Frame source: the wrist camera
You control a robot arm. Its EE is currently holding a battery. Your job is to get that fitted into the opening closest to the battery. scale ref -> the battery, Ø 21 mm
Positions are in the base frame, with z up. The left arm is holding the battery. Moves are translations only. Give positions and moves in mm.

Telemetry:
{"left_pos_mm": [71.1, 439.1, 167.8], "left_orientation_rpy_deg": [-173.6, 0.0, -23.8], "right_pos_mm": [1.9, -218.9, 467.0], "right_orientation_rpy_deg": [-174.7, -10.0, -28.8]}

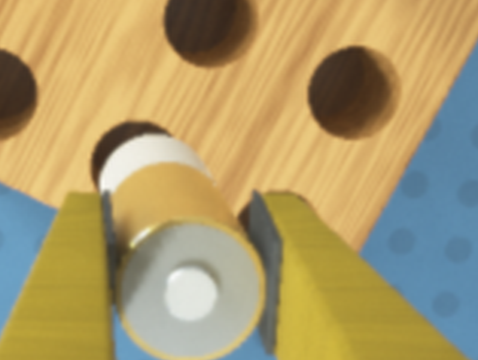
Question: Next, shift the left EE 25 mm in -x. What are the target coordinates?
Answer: [46.1, 439.1, 167.8]
